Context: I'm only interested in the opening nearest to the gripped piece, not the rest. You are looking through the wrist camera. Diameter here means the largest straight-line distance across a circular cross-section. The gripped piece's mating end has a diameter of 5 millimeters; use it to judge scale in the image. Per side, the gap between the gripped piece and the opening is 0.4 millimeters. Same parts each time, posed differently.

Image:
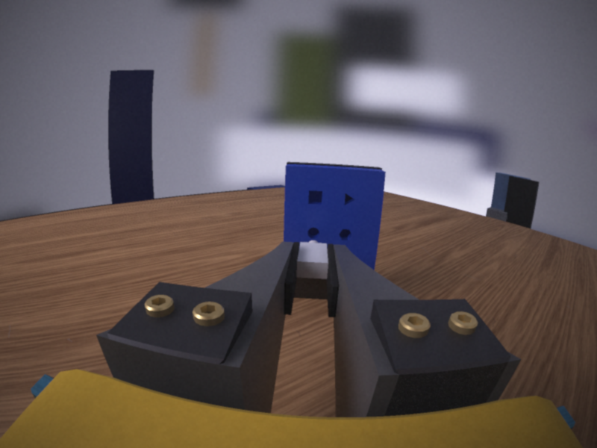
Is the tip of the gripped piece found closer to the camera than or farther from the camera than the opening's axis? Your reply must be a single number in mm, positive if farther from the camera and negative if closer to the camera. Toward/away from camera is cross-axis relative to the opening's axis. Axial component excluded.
1.9
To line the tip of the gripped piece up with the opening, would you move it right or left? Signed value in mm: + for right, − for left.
-0.2
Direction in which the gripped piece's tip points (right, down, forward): [0.06, -0.27, 0.96]

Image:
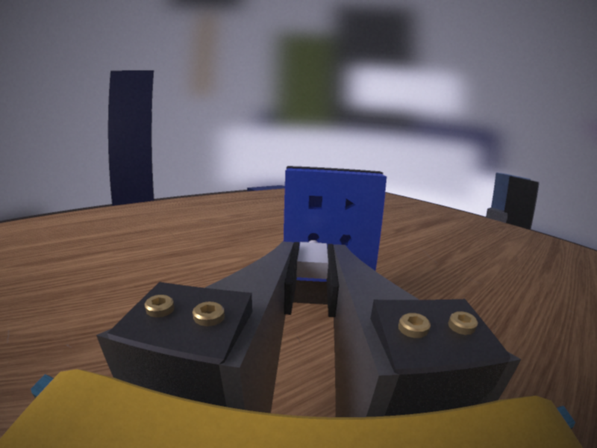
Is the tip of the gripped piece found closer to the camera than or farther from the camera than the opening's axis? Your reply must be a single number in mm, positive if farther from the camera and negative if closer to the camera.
0.0
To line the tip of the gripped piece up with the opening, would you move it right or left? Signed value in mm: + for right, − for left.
0.0
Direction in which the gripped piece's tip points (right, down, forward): [0.06, -0.27, 0.96]

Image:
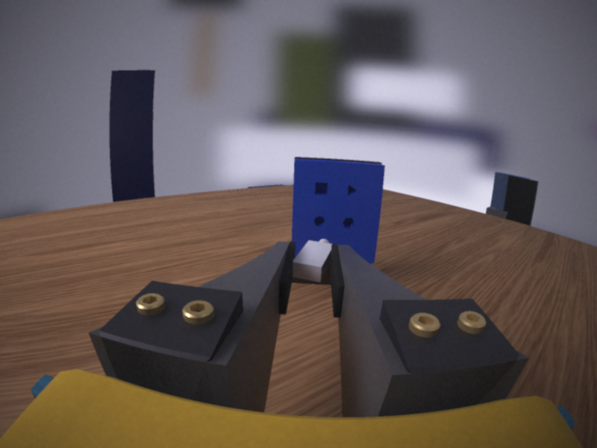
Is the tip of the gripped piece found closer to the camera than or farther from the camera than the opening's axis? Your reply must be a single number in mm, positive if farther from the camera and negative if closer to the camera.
3.1
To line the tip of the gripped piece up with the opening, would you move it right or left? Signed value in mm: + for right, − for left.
-1.8
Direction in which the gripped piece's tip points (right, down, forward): [0.33, -0.33, 0.88]

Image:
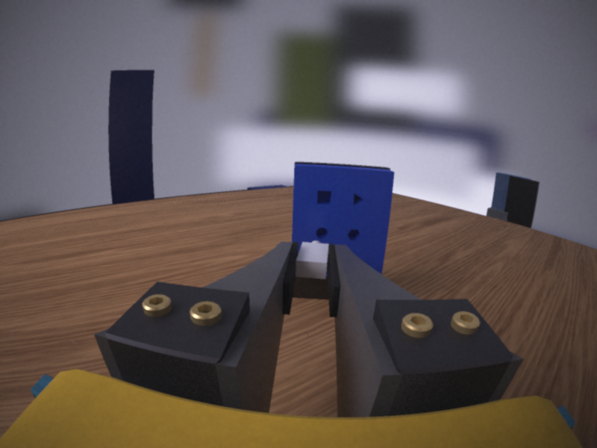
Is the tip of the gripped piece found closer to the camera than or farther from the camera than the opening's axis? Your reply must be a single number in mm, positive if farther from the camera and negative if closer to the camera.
2.2
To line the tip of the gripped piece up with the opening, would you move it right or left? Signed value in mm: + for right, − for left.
2.9
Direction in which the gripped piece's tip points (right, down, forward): [0.13, -0.26, 0.96]
